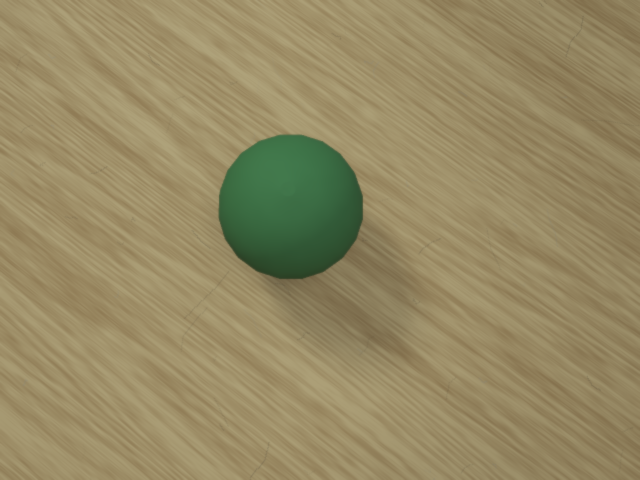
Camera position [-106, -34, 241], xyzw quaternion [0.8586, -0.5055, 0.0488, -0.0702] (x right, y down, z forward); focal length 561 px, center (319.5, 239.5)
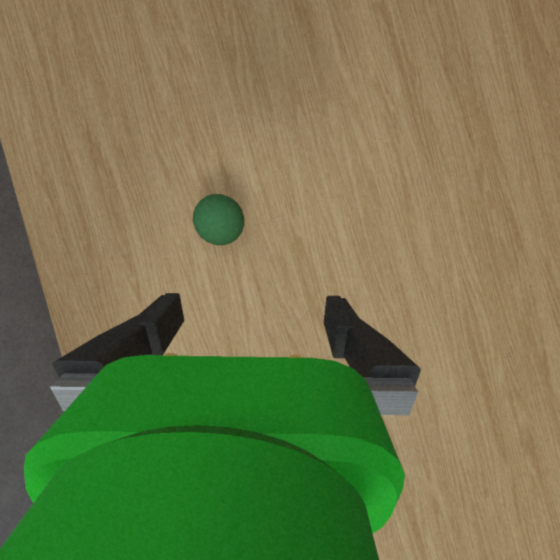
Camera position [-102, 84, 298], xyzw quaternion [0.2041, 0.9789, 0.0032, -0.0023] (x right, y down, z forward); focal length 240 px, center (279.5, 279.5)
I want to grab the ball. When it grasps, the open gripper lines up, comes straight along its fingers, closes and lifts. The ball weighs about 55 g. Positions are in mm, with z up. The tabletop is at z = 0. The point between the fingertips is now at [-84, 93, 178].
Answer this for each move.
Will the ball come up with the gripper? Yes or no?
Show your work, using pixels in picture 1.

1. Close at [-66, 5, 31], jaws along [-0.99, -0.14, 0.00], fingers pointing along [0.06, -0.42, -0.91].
Open fingertips: [239, 281] and [307, 113]
Their height above the table: 31 mm
Way in: clear.
The fingers overlap it by 22 mm from their tips.
Width at the pads: 53 mm
Once gripped, the pads press on it about 10° from head-on.
Weight: about 55 g
Center of mass: [291, 207]
The pads can hold that.
Answer: Yes
